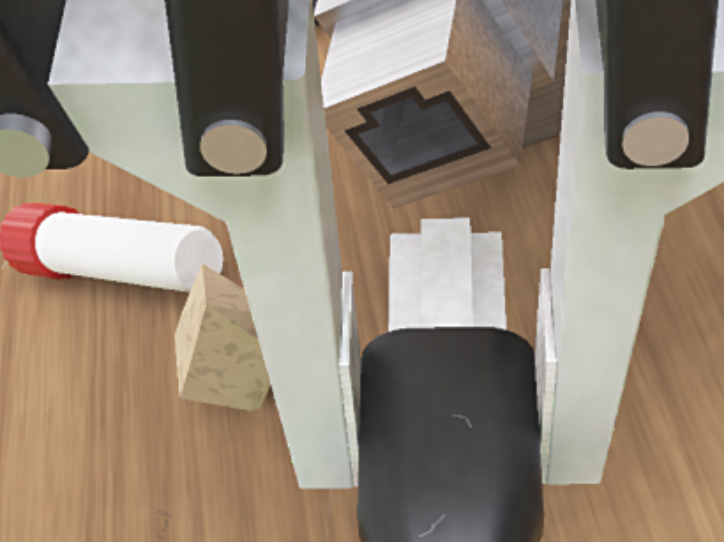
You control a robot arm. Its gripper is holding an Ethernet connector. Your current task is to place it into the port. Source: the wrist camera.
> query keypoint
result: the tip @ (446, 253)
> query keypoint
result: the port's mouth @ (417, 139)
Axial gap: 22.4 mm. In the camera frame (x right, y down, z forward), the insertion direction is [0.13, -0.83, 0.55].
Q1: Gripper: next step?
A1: Swing the Ethernet connector's rear end 7.6 degrees to the left, pivoting on its tip. Twist it 30.3 degrees anticlockwise, as seen from its rear end. Shift the Ethernet connector 5.4 mm to the left and 6.4 mm away from the viewer. Then push it straight in.
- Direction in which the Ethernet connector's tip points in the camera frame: [-0.01, -0.83, 0.56]
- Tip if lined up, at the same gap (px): (390, 282)
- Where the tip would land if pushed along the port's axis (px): (469, 107)
